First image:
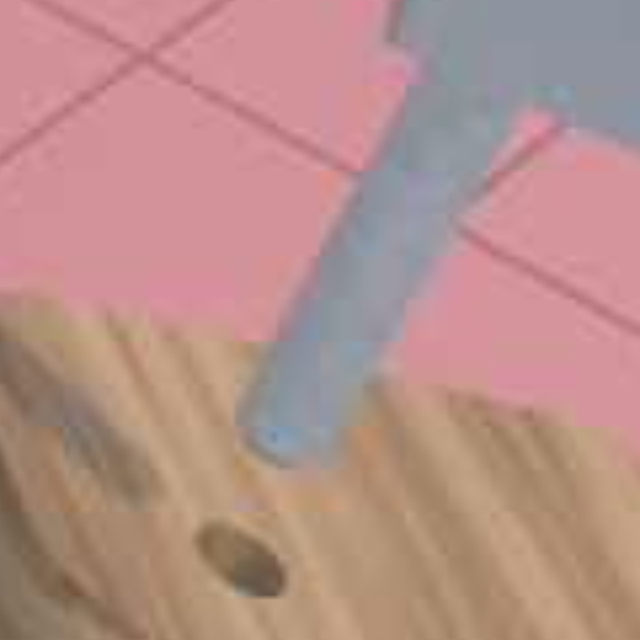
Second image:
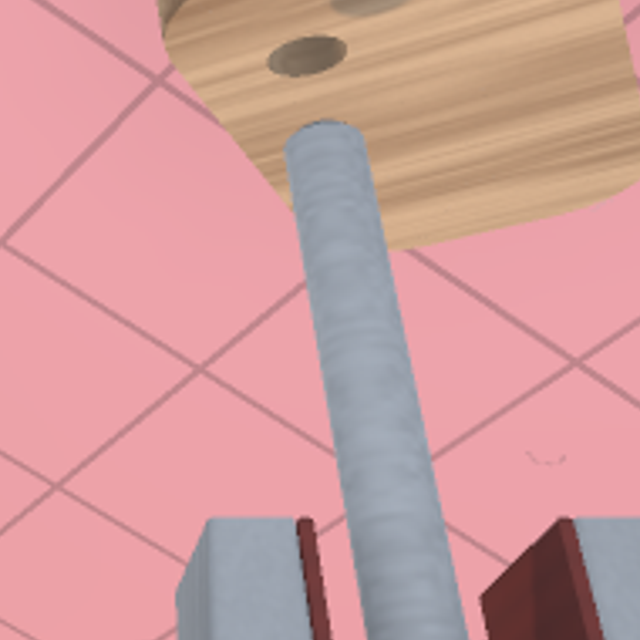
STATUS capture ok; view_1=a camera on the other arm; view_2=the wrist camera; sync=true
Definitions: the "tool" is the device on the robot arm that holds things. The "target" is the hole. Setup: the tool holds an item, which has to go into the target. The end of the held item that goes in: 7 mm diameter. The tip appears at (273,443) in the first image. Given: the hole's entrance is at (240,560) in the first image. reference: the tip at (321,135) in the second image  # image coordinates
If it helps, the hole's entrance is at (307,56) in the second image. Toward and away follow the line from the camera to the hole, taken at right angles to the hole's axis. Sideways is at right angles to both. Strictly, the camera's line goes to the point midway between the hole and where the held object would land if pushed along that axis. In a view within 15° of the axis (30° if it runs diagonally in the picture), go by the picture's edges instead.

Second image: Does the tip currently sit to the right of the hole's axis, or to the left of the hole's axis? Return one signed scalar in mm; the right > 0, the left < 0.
-0.2
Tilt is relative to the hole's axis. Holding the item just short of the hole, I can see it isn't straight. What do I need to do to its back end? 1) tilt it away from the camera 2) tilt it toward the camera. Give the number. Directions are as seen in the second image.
1
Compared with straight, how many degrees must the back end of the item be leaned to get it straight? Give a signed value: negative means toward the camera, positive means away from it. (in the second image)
+7°
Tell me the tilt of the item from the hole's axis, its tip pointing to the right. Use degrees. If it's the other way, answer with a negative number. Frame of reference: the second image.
1
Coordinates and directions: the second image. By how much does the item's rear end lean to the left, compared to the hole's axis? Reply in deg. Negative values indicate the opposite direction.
1
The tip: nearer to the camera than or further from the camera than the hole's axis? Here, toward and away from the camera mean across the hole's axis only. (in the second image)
nearer
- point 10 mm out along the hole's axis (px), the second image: (326,150)
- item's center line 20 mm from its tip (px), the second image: (360,338)
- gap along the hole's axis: 10.1 mm
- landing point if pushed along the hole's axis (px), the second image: (301,38)
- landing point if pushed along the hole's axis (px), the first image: (198,547)
